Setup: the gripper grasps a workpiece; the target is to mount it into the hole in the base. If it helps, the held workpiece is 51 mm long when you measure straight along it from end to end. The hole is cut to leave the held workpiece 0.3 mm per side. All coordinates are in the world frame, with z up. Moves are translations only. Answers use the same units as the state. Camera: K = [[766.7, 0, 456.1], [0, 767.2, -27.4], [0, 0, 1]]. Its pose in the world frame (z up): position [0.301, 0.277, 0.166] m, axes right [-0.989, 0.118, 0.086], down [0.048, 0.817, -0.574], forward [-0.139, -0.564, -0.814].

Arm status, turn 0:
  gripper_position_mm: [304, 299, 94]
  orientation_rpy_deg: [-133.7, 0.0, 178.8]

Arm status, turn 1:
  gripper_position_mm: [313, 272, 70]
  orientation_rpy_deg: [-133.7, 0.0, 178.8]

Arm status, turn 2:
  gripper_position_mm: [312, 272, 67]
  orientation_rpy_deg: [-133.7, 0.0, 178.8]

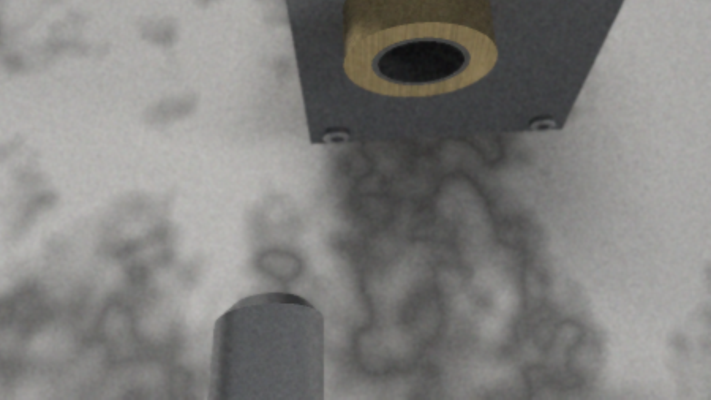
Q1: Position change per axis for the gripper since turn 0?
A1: [8, -27, -27]

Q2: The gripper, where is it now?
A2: [312, 272, 67]

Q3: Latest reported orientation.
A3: [-133.7, 0.0, 178.8]
